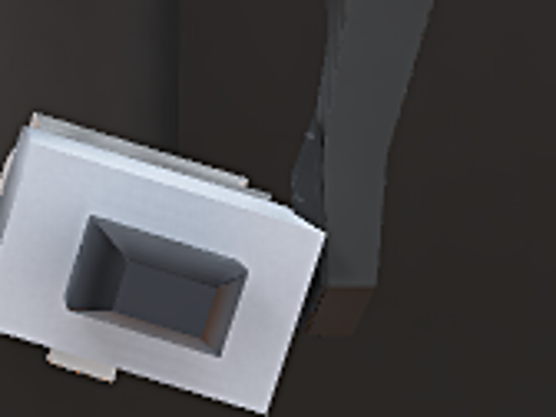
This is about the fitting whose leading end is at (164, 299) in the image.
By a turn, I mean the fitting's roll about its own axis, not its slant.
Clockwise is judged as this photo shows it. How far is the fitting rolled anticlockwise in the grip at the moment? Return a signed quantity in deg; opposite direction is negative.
-17
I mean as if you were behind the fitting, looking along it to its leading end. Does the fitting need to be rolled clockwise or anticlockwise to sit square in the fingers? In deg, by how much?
17 degrees clockwise
